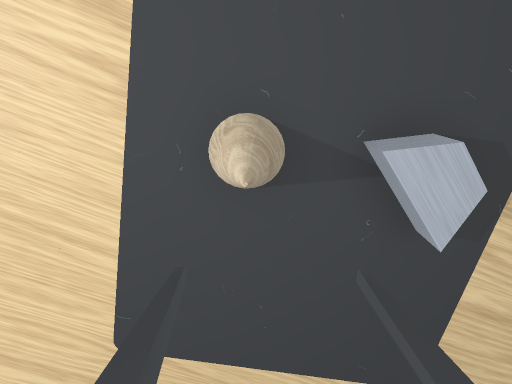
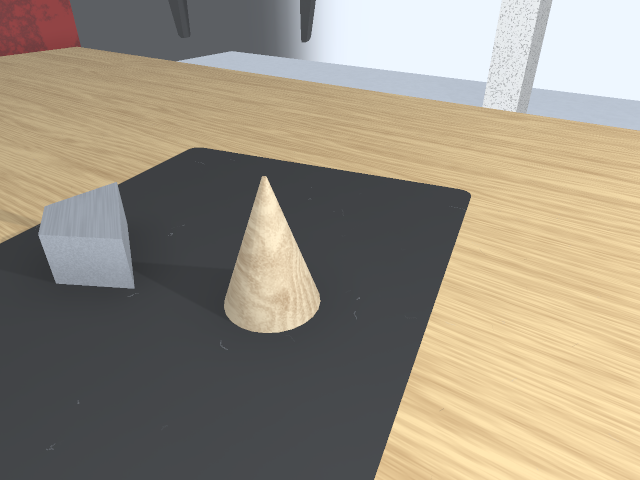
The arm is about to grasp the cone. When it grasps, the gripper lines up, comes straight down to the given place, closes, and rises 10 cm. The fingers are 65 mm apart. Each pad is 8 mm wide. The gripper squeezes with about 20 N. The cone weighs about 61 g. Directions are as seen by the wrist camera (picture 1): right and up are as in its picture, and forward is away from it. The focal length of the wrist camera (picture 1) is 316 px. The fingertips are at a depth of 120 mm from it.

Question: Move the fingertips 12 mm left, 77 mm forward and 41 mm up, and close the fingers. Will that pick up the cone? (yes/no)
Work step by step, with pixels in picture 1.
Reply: Open fingertips: (194, 175) and (298, 178)
Their height above the table: 74 mm
Way in: clear.
The fingers overlap it by 15 mm from their tips.
Width at the pads: 12 mm
Once gripped, the pads press on it about 20° from head-on.
Weight: about 61 g
Center of mass: (246, 158), 0 mm horizontally from the middle of where it's gripped
The pads can hold that.
Answer: yes

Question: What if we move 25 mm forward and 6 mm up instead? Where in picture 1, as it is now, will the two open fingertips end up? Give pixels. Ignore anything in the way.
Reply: (198, 245) and (339, 248)

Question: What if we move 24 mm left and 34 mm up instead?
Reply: (122, 181) and (294, 186)
